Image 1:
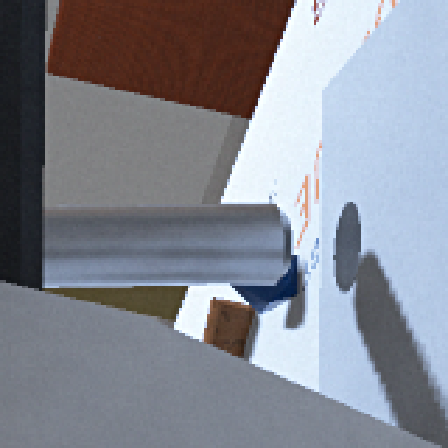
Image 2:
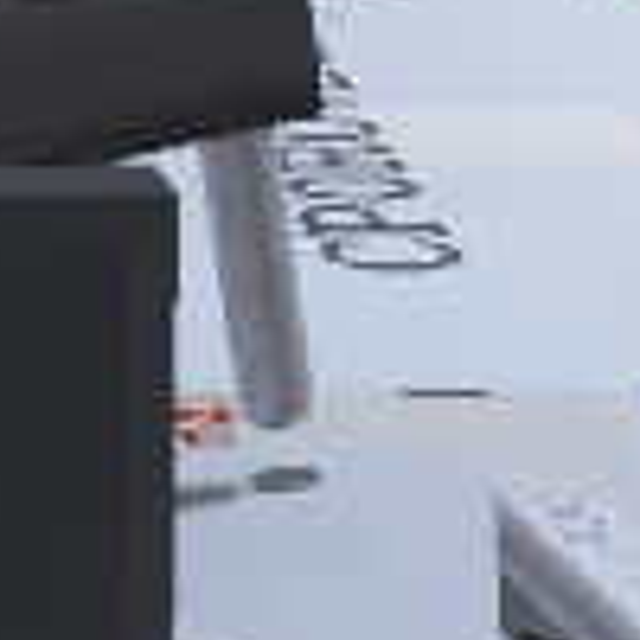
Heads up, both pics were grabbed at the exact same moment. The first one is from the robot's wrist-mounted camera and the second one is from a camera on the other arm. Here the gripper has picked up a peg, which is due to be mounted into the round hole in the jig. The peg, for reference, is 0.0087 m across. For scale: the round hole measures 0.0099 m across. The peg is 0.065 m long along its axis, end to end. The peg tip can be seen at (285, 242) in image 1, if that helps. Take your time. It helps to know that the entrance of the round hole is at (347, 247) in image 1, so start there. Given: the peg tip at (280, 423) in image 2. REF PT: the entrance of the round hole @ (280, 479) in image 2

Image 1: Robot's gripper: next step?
Tilt the peg's tail end 5 degrees toward the top of the picture, pivoting on its leading end. Move the peg 0.8 mm nearer to the camera. Then push it straight in.
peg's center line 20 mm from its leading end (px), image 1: (99, 246)
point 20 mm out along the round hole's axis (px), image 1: (160, 233)
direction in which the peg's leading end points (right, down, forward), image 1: [1.00, -0.02, 0.03]
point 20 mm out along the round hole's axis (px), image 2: (267, 305)
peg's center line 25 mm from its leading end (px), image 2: (245, 200)
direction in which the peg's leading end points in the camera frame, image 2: [0.18, 0.93, 0.33]
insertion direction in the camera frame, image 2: [0.11, 0.92, 0.39]
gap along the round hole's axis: 6.4 mm
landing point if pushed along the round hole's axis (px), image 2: (285, 477)
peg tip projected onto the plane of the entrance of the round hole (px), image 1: (345, 247)

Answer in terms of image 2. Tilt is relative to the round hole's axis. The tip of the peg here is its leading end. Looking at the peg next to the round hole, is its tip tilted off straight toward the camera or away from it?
Its tip is tilted off toward the camera.
